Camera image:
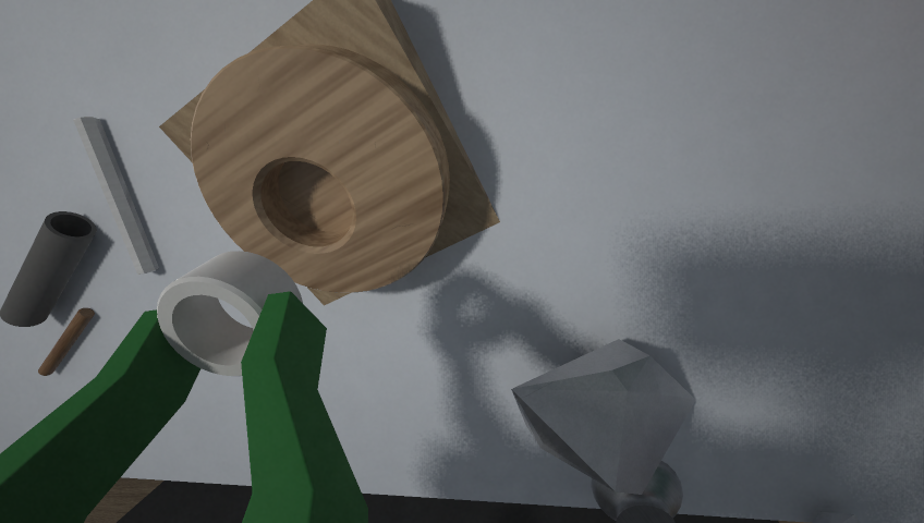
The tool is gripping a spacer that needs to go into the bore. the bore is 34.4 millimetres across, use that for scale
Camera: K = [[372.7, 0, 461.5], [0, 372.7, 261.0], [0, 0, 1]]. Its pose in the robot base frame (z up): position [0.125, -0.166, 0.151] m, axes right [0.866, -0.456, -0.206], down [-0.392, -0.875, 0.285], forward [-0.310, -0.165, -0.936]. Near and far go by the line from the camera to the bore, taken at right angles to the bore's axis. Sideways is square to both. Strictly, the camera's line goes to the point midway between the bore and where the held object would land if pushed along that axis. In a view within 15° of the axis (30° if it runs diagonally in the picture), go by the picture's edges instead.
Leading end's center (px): x=252, y=298
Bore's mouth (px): x=304, y=208
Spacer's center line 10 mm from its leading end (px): x=229, y=318
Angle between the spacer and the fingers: 25°
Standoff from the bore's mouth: 44 mm
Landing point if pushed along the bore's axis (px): x=315, y=228

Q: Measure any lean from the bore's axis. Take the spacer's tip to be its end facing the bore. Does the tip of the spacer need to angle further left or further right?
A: Further left

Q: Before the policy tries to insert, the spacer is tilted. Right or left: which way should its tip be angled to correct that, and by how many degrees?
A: Left, 5 degrees

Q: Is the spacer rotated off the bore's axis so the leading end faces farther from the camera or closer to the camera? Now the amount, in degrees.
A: 4° farther

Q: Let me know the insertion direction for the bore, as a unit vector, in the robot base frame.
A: [0.00, 0.28, -0.96]

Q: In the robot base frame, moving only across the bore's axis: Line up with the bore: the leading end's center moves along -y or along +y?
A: +y

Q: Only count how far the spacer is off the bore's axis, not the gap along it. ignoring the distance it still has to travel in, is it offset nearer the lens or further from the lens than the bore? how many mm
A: further from the lens, 4 mm

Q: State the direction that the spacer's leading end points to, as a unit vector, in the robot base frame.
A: [-0.05, 0.18, -0.98]
